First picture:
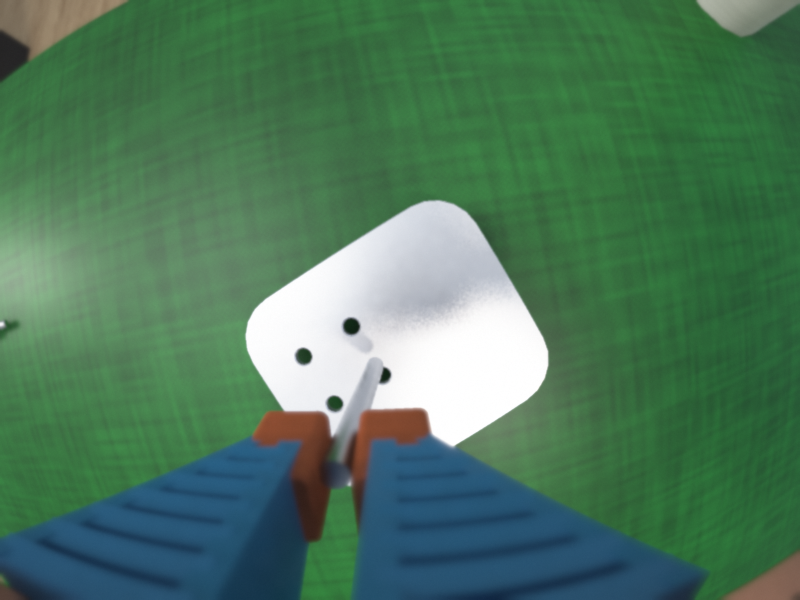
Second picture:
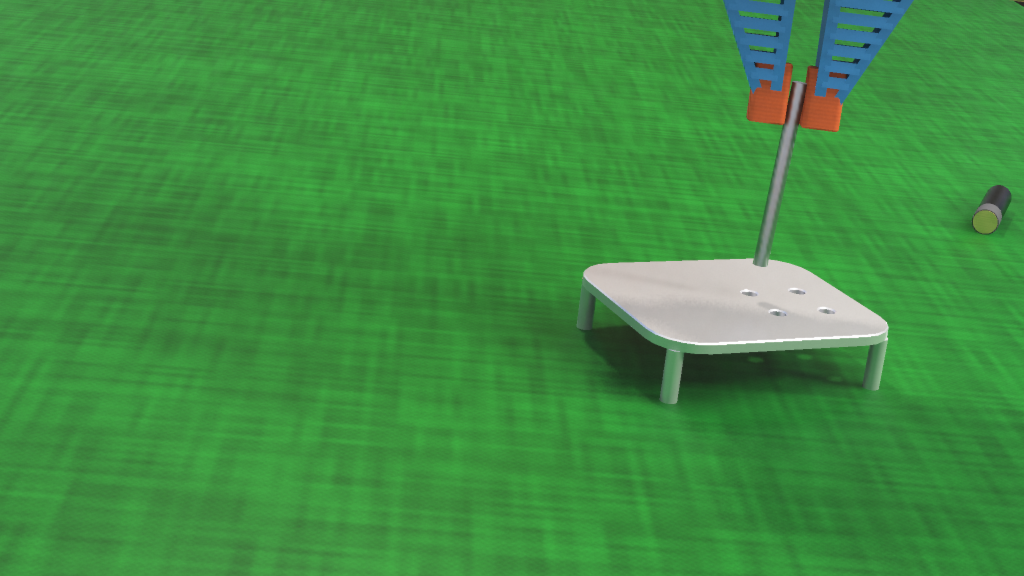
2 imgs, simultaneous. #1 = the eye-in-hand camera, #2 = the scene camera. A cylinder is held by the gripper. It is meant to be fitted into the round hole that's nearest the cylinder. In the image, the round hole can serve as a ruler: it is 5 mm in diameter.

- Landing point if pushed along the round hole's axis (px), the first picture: (376, 357)
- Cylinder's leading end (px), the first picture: (375, 365)
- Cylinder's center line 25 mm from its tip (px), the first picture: (362, 397)
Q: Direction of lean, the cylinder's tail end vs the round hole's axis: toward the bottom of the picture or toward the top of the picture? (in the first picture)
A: Down
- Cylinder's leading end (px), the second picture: (760, 264)
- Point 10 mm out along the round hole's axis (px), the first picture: (381, 384)
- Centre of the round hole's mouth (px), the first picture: (382, 375)
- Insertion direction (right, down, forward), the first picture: [-0.02, -0.04, 1.00]
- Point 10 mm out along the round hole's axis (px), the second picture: (754, 261)
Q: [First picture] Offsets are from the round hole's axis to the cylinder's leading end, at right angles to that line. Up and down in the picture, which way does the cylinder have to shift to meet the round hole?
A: Down
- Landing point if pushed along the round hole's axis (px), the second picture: (754, 299)
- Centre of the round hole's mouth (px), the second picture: (749, 293)
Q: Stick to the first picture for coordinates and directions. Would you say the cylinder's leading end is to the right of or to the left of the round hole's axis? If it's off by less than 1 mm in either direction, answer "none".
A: Left
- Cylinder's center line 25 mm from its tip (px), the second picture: (777, 184)
